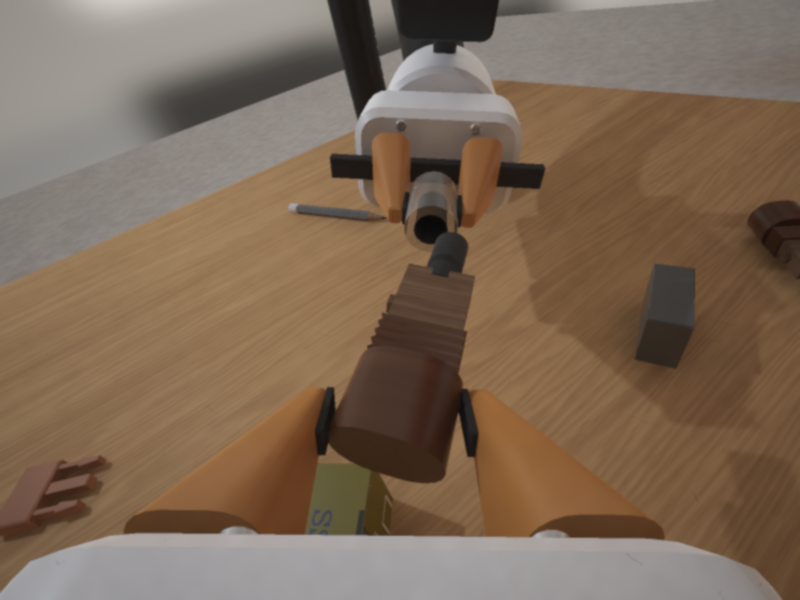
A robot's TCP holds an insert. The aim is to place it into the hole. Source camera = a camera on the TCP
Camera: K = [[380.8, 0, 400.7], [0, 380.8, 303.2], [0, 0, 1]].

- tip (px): (452, 245)
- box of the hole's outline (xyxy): [414, 215, 447, 243]
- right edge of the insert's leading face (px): (467, 247)
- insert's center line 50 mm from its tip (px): (416, 356)
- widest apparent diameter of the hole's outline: 32 px
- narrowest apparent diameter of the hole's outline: 28 px
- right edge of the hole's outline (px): (447, 230)
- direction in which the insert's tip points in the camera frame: [0.28, -0.70, 0.66]
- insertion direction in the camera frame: [0.10, -0.67, 0.74]
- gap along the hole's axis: 12 mm
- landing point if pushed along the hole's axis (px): (452, 227)
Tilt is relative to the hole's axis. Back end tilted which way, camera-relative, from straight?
Away from the camera.
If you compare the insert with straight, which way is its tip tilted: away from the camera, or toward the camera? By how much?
Toward the camera, 4.1 degrees
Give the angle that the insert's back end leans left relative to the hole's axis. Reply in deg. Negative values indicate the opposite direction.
11.0
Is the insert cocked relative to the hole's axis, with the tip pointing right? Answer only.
yes
